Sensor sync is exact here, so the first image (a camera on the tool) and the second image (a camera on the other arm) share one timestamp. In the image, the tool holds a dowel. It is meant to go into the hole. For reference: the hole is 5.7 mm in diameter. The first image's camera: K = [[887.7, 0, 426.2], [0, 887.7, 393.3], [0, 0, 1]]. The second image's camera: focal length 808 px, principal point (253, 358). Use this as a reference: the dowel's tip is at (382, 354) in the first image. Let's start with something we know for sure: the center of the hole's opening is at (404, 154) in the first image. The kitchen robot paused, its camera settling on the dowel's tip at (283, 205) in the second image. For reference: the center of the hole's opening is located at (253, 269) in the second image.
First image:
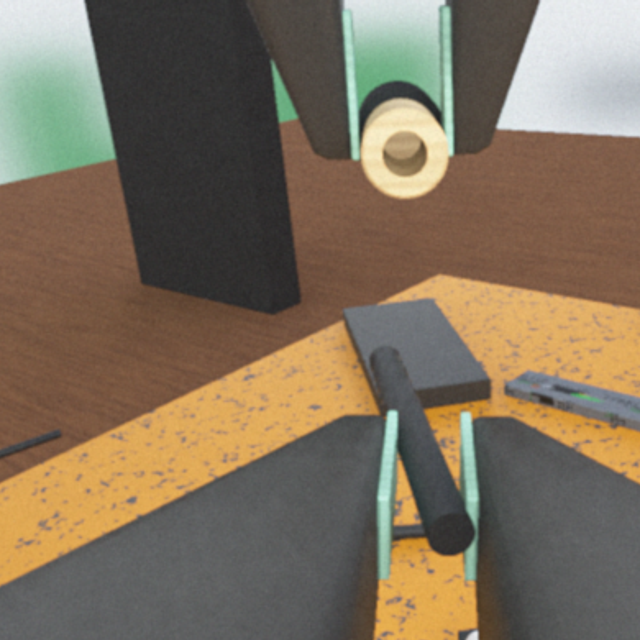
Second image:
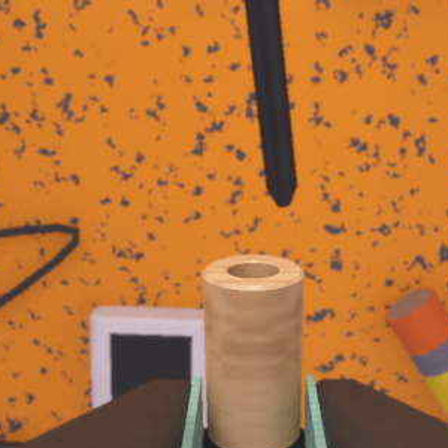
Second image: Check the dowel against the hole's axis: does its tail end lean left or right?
left

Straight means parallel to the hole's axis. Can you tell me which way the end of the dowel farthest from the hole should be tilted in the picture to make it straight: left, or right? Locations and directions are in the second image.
Right

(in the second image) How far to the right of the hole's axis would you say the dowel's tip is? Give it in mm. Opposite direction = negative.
+4

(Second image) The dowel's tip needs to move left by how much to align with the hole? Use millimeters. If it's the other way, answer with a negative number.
+4

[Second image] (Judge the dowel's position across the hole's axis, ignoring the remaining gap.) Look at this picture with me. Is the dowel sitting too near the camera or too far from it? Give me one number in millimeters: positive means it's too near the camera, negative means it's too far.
-26 mm

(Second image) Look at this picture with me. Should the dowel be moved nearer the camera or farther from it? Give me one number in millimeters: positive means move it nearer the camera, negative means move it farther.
+26 mm

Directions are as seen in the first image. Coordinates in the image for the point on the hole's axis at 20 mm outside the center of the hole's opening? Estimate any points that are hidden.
(410, 177)

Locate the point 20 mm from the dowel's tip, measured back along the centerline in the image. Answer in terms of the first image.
(403, 409)

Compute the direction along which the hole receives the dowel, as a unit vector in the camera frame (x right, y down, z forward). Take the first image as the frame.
[-0.05, -0.37, 0.93]

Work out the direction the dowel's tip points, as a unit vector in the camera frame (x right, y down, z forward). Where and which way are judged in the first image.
[-0.17, -0.36, 0.92]

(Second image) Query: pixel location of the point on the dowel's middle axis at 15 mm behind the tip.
(271, 92)

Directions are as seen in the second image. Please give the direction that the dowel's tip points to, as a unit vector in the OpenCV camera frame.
[0.12, 0.90, 0.42]

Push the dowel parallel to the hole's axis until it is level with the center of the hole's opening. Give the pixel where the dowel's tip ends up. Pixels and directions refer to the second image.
(283, 207)

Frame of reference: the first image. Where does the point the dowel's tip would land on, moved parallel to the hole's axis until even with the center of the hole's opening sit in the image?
(382, 354)

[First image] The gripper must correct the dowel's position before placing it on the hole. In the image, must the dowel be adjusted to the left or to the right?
To the right
